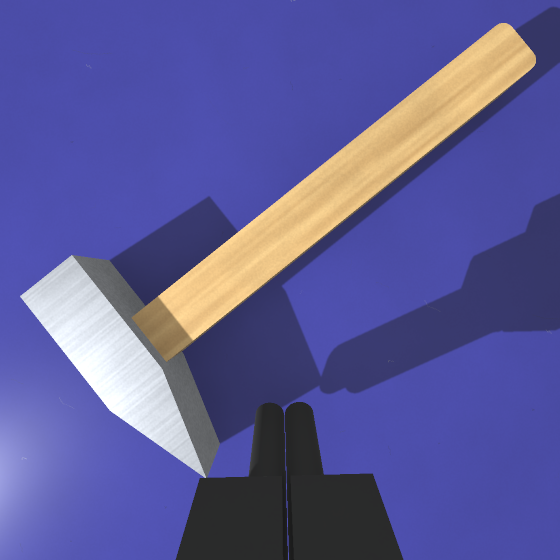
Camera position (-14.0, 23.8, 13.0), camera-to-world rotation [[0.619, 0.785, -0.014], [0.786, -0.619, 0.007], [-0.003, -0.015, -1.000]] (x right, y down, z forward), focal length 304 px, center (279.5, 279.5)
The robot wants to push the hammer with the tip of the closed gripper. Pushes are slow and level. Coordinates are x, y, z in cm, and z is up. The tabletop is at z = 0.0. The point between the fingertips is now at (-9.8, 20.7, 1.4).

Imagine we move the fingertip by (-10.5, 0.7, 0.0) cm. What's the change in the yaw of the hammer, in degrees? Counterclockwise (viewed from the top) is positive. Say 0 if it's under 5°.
67

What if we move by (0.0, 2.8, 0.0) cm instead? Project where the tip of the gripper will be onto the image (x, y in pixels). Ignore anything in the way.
(342, 375)

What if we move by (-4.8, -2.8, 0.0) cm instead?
(148, 367)

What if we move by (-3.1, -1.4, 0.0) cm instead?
(205, 378)
